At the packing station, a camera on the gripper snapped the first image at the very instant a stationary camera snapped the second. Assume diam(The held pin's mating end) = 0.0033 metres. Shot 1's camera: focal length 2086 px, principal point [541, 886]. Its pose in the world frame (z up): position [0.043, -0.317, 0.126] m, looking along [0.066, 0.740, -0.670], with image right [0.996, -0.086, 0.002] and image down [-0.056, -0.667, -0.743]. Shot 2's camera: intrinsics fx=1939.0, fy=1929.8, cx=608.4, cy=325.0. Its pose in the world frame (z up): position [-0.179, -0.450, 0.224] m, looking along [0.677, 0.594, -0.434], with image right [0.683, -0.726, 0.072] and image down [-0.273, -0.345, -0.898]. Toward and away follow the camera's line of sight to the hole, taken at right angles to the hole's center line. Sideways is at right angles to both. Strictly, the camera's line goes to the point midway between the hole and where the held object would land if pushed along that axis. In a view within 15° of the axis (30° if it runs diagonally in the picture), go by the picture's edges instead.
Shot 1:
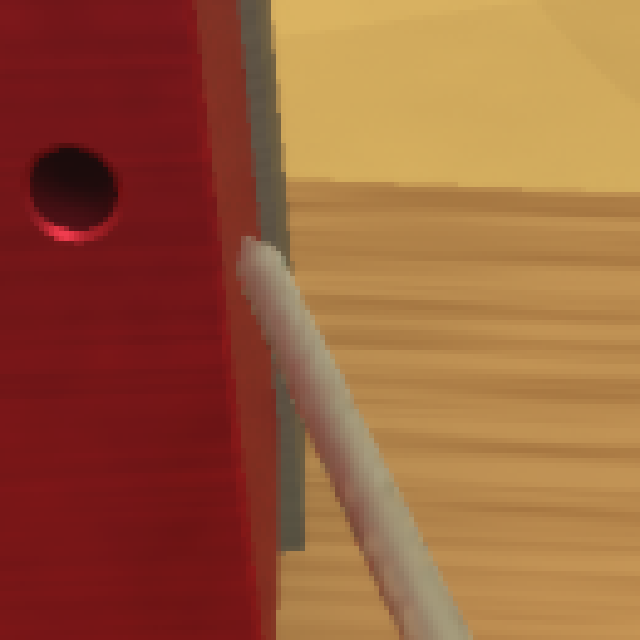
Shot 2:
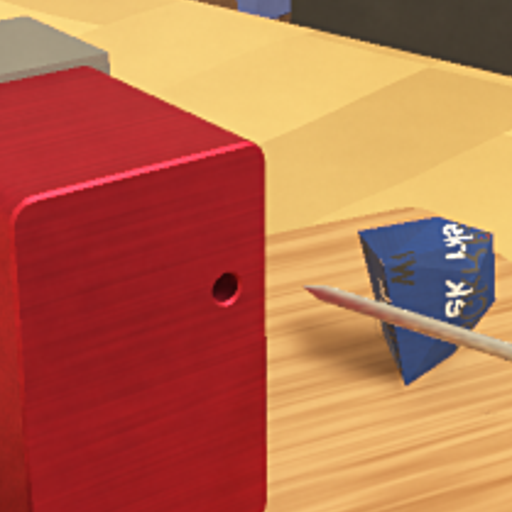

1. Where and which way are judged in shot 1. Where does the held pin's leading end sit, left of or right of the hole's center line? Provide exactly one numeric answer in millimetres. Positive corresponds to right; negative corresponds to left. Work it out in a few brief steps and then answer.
Leading end at [246, 239], hole at [72, 193]
Gap along the axis ≈ 7.9 mm
Pushed straight in, it lands at [248, 189]
Its miss has a component of 174.9 px right
Scale that way ≈ 14.75 px/mm
Offset = 174.9 / 14.75 = 11.9 mm
Final answer: +11.9
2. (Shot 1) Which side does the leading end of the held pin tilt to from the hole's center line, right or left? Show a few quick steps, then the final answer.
Leading end at [246, 239]
30 mm back along its center line: [346, 450]
If it were straight, that would be at [236, 472]
The difference has a component of 105.4 px right
At about 17.87 px/mm, that's 105.4 / 17.87 = 5.9 mm
Its back end leans asin(5.9 / 30) = 11° that way, so its leading end points left
Final answer: Left
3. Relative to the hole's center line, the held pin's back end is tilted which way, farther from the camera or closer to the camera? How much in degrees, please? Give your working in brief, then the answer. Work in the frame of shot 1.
Leading end at [246, 239]
30 mm back along its center line: [346, 450]
If it were straight, that would be at [236, 472]
The difference has a component of 32.9 px closer to the camera
At about 15.58 px/mm, that's 32.9 / 15.58 = 2.1 mm
Its back end leans asin(2.1 / 30) = 4° that way, so its leading end points farther from the camera
Final answer: Closer, 4°
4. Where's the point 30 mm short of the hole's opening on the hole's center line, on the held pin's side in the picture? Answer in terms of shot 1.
[31, 409]
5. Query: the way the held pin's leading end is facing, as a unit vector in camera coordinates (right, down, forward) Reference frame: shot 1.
[-0.29, -0.62, 0.73]
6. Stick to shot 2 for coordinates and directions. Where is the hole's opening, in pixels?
[227, 288]
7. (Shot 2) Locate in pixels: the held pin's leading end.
[303, 286]
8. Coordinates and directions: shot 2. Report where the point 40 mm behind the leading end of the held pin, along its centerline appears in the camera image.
[475, 341]
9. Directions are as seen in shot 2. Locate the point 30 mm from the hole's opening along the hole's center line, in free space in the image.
[328, 343]
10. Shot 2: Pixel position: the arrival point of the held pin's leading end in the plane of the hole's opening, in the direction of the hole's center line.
[278, 273]
